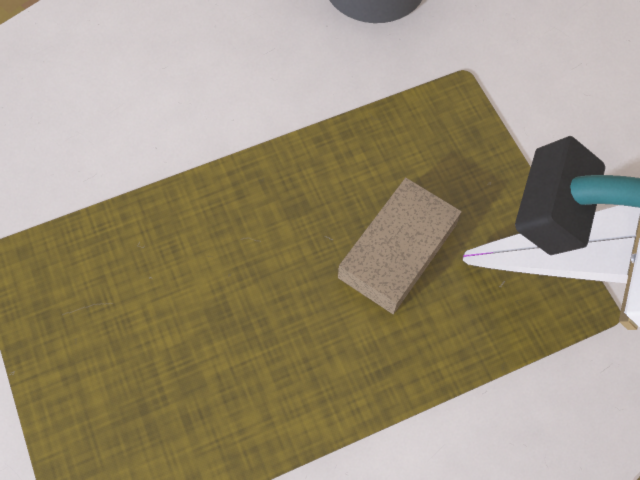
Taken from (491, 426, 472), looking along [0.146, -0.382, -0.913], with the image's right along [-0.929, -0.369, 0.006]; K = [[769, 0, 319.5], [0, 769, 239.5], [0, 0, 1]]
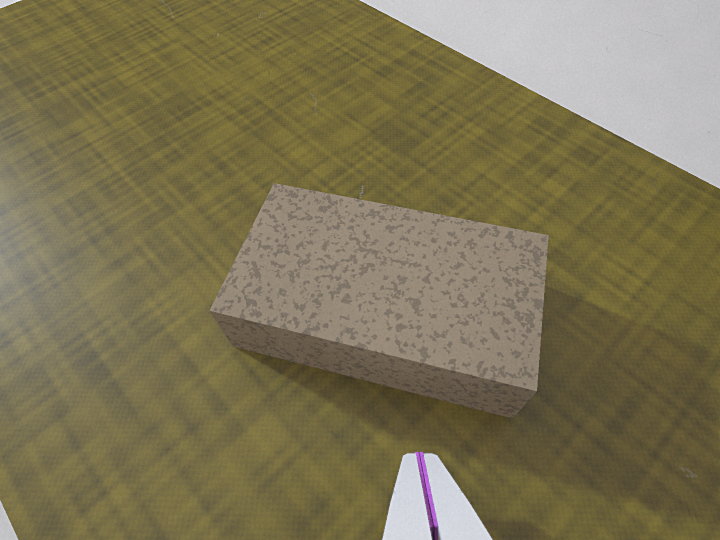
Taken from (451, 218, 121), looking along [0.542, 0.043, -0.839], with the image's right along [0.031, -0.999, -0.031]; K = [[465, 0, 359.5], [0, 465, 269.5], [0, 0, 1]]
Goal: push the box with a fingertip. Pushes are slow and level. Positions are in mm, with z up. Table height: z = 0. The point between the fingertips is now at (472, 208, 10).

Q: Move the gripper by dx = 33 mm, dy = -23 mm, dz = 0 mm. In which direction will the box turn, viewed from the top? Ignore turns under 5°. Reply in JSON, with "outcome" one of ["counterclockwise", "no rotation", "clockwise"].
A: {"outcome": "counterclockwise"}

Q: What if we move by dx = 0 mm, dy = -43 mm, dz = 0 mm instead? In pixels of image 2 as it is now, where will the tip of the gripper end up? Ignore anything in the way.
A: (613, 465)

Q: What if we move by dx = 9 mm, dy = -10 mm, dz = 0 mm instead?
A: (459, 421)

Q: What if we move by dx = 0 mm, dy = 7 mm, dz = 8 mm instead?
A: (389, 452)

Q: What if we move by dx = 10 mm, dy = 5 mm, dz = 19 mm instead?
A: (397, 390)

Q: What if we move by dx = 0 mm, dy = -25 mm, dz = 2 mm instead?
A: (533, 462)

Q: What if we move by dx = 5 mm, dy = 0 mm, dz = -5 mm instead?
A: (416, 442)
